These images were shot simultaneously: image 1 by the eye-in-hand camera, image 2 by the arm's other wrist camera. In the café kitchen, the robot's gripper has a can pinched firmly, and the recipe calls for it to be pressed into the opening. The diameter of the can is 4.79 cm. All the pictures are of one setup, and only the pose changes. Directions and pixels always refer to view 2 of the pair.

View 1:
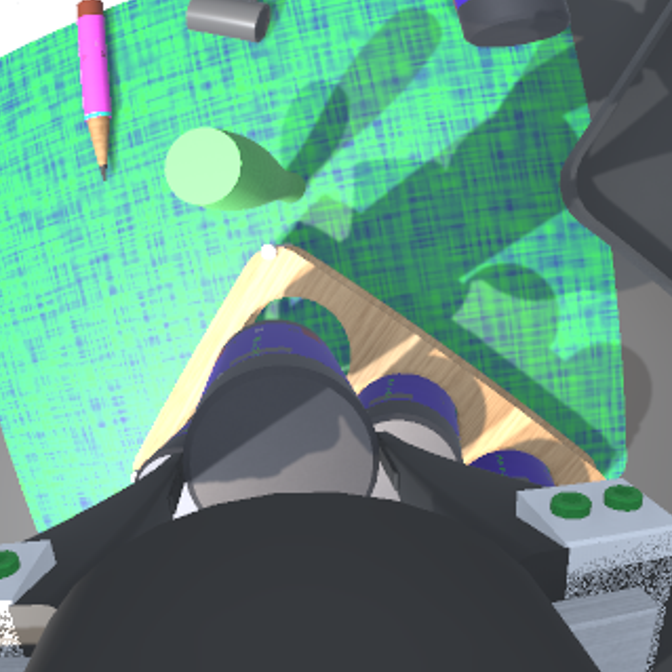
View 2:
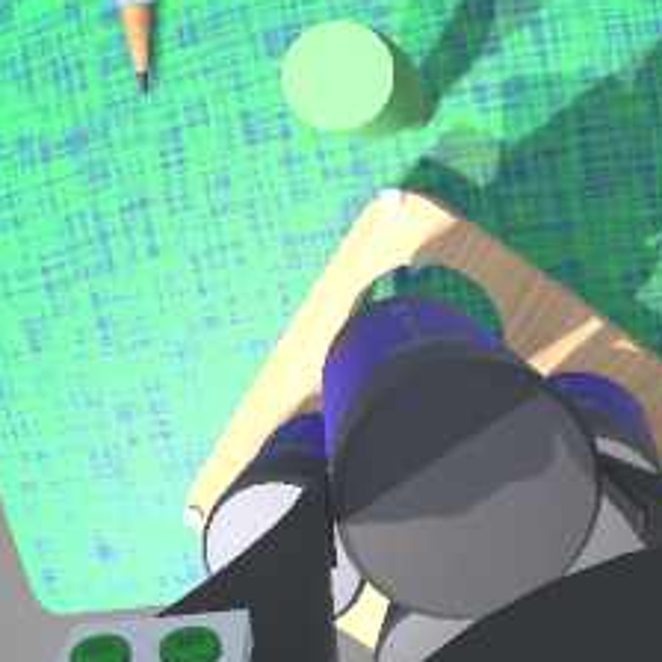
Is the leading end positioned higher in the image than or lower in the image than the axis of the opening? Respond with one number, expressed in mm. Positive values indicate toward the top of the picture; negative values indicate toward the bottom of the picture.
-3.1
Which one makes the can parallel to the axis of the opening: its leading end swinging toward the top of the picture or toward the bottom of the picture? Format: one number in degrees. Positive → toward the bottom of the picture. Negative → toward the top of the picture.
-2
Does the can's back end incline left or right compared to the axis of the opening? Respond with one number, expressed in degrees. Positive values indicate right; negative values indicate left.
13
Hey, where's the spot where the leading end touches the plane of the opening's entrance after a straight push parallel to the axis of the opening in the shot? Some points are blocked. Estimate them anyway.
x=422, y=353
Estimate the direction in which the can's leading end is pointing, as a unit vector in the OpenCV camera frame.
[-0.07, -0.34, 0.94]

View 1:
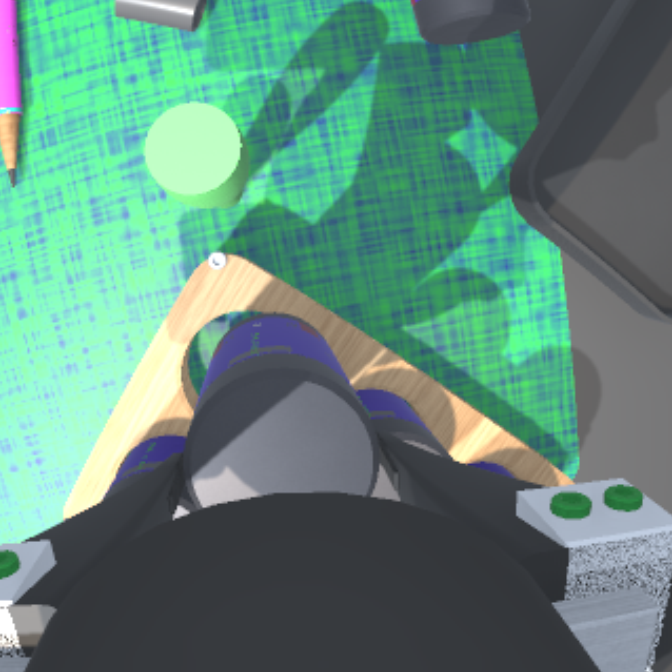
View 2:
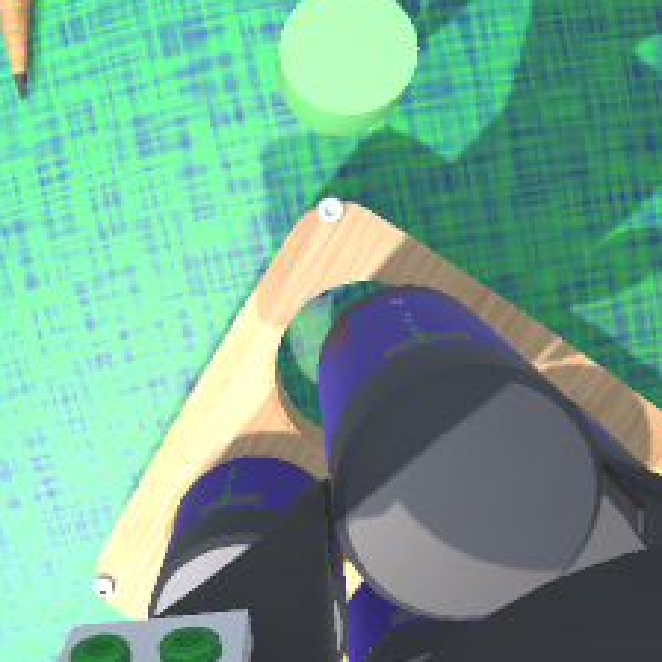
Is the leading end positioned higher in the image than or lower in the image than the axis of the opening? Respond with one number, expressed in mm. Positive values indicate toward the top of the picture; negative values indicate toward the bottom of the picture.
1.0
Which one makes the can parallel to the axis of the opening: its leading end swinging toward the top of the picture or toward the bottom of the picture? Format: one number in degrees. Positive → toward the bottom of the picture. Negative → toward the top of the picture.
2
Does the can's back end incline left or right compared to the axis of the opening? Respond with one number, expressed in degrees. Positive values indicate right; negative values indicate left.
1
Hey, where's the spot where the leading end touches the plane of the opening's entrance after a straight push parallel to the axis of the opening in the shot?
x=404, y=368
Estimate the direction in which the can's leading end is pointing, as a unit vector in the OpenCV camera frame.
[-0.08, -0.37, 0.92]

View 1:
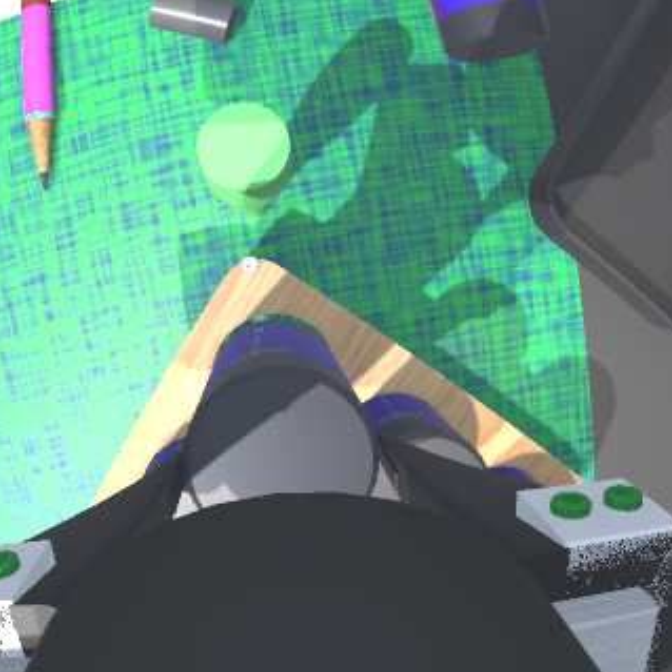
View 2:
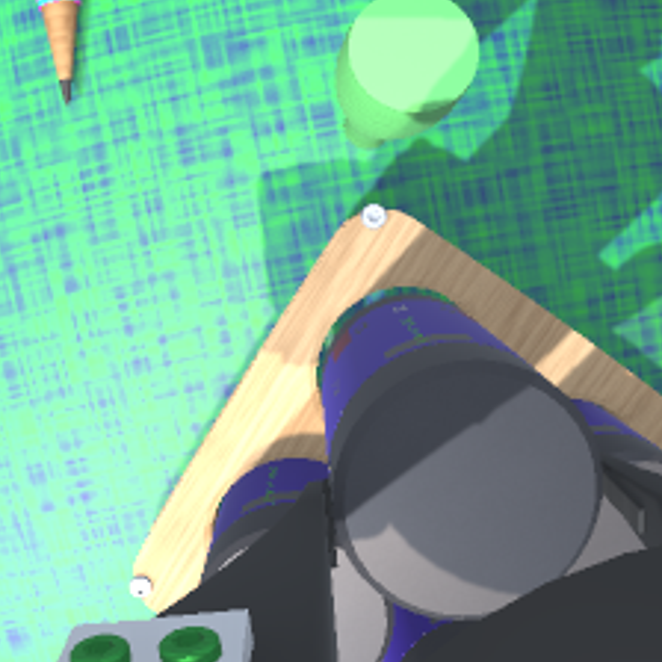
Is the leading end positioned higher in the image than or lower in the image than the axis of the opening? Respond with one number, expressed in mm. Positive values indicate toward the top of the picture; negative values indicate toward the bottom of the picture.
0.1
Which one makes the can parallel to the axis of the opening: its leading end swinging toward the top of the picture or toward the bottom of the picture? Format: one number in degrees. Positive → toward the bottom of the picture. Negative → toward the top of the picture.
2
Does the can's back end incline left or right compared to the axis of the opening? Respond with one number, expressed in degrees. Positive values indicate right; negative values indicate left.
0
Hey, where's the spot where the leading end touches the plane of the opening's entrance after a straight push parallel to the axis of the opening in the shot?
x=406, y=375
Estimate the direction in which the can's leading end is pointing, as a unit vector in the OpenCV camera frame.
[-0.07, -0.34, 0.94]

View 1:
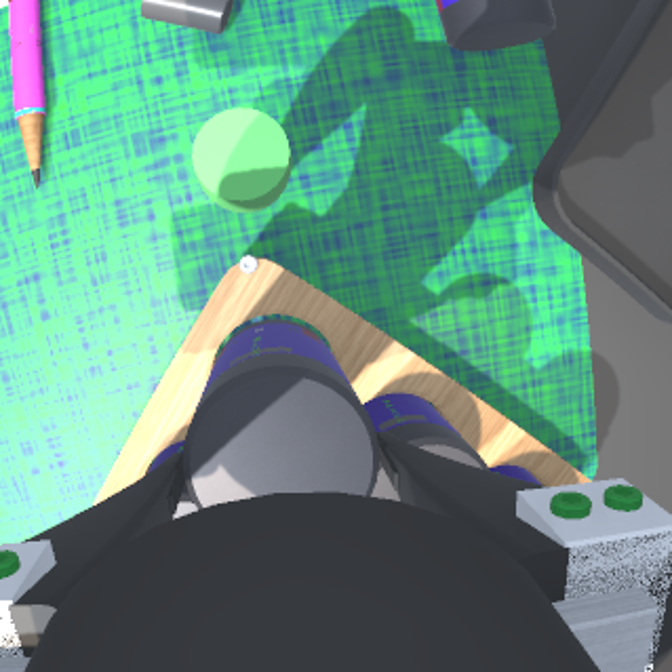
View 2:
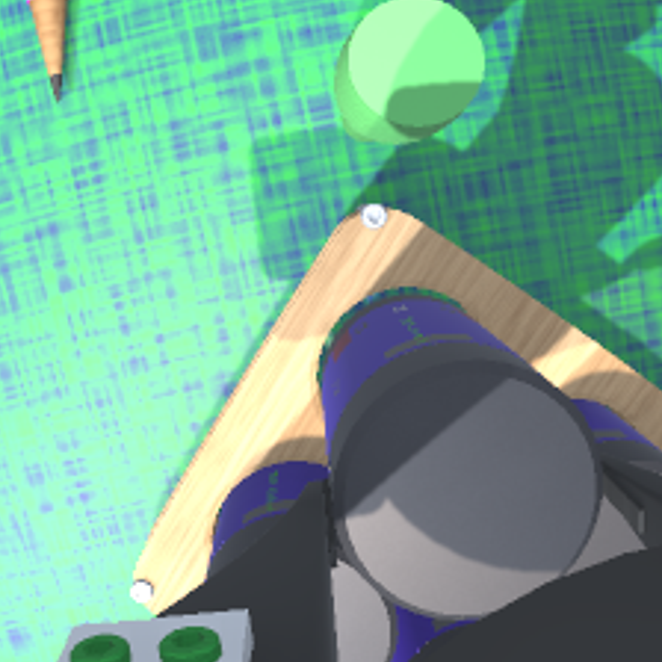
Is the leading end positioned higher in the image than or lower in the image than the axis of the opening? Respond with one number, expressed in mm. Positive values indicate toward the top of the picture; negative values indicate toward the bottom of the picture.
0.0
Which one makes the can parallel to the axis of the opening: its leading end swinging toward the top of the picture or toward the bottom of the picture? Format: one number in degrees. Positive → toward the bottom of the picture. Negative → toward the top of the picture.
0
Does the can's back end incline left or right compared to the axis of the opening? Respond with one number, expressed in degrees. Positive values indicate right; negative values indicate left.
0
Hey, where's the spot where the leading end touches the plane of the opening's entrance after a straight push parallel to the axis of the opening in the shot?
x=408, y=378
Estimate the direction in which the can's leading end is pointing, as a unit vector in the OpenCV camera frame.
[-0.07, -0.34, 0.94]
